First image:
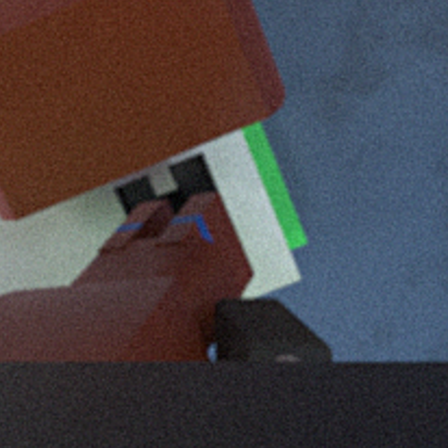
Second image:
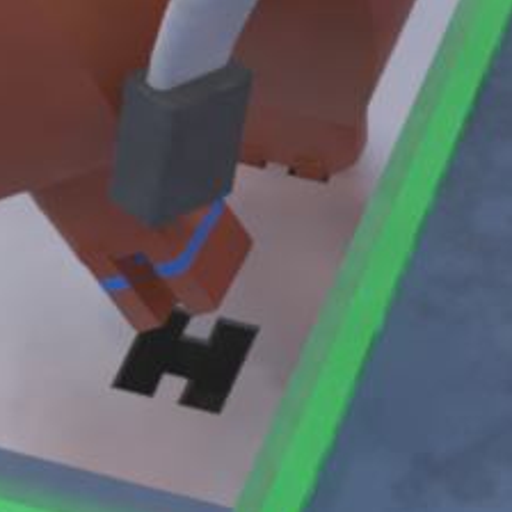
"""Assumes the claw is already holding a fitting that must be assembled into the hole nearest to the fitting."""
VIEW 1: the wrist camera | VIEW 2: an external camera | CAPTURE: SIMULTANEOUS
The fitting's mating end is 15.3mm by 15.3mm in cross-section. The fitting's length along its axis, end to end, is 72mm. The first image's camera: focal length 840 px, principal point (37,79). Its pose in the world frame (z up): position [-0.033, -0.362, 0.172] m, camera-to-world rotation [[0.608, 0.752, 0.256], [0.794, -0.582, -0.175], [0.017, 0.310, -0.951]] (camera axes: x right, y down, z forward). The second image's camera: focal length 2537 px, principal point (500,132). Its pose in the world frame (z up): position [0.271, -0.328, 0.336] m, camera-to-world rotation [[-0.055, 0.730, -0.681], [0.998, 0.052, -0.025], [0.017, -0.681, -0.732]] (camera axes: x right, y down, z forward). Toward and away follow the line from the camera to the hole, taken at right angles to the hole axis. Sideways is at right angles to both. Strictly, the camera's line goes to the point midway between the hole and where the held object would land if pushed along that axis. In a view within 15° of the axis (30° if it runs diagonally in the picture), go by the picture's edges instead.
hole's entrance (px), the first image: (175,209)
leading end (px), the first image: (197,235)
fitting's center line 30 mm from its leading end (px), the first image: (112,347)
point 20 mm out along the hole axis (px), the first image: (196,266)
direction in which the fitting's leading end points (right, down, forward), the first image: [0.54, -0.38, 0.75]
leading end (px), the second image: (196,288)
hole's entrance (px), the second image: (186,356)
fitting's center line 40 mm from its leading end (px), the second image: (41,77)
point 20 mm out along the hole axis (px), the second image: (175,270)
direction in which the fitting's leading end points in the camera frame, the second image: [0.49, 0.76, 0.43]
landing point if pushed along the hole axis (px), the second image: (203,350)
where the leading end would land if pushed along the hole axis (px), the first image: (181,197)

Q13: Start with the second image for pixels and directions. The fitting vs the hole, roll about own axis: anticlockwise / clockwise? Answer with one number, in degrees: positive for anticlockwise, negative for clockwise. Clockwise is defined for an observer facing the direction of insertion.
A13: 2

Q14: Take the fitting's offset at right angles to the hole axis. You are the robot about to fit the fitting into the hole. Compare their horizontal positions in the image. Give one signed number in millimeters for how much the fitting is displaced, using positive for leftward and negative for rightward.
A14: -2.7 mm

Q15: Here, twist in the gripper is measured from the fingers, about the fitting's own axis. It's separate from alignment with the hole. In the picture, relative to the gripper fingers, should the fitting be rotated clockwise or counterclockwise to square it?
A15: It should be rotated clockwise.

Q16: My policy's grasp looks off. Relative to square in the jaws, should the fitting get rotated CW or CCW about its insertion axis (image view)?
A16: CW

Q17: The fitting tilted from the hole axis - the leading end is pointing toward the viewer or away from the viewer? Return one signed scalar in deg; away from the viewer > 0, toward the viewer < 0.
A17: -23

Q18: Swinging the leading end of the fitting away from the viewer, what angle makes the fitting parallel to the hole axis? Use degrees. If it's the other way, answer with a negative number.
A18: 23

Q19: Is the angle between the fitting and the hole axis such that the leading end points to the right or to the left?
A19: right

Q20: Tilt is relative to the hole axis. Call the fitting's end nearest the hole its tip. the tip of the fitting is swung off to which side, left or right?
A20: right

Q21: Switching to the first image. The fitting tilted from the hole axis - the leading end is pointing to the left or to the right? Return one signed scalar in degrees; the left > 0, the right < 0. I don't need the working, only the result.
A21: -34

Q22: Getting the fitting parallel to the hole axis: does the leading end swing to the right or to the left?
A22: left
